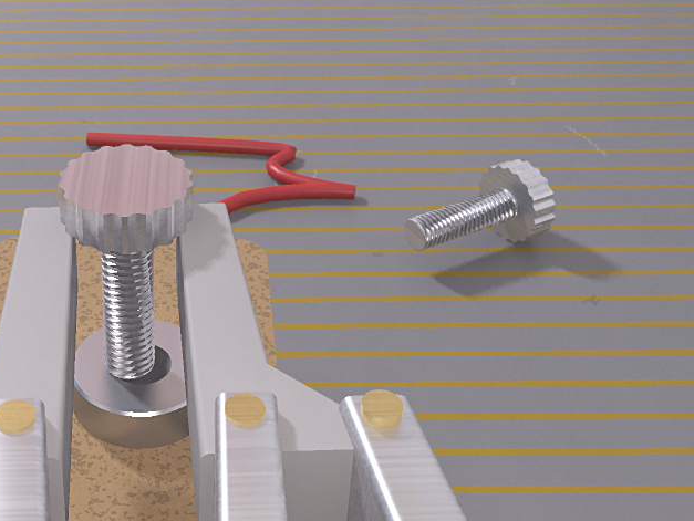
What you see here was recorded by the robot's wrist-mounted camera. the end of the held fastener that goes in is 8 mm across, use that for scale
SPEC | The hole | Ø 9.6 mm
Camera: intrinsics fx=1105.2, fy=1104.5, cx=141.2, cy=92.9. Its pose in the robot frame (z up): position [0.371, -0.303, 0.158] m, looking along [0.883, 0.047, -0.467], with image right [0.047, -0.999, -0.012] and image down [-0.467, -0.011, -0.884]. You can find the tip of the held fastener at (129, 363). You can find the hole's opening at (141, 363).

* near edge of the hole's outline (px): (141, 384)
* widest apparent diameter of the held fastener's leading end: 49 px
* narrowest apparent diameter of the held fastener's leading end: 33 px
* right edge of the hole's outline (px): (171, 362)
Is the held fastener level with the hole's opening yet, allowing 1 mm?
yes
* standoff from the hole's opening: 0.1 mm
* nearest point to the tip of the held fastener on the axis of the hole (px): (141, 362)
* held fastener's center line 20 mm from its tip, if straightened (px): (127, 258)
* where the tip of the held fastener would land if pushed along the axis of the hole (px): (129, 363)
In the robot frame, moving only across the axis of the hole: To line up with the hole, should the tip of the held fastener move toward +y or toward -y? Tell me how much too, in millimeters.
1.8 mm -y
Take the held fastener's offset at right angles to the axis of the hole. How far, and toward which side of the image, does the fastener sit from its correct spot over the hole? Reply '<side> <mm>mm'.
left 1.8mm
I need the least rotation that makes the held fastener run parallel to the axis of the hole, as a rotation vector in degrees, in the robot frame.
[0, 0, 0]
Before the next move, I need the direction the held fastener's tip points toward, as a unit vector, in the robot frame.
[0.00, 0.00, -1.00]
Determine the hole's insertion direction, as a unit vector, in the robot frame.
[0.00, 0.00, -1.00]
